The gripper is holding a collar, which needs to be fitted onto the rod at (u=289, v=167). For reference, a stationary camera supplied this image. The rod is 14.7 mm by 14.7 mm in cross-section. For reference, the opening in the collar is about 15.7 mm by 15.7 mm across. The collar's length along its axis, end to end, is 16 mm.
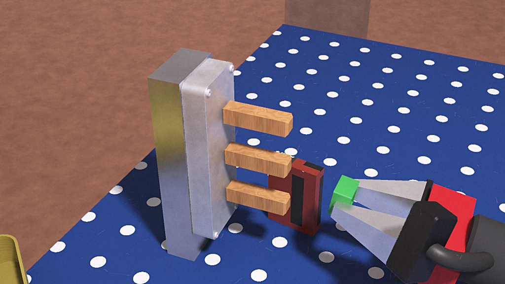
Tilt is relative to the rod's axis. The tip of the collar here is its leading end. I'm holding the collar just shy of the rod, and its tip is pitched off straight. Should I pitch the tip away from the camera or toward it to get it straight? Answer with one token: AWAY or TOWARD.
AWAY
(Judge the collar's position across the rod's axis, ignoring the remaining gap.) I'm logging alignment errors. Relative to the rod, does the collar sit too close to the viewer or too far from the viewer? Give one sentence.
It sits too far from the viewer.
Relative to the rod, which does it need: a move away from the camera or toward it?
toward
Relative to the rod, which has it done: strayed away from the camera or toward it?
away
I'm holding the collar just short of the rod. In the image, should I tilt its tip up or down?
Down
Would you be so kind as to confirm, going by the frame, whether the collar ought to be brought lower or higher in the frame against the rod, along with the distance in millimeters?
Higher, 13.1 mm
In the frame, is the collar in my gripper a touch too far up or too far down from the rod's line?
down
